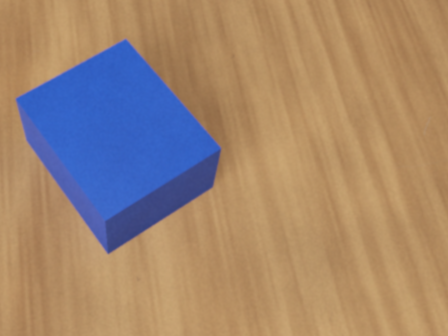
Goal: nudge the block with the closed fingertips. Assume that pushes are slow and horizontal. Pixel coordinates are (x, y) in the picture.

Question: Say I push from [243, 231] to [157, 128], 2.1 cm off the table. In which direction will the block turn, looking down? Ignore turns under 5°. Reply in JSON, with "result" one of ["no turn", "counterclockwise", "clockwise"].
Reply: {"result": "counterclockwise"}
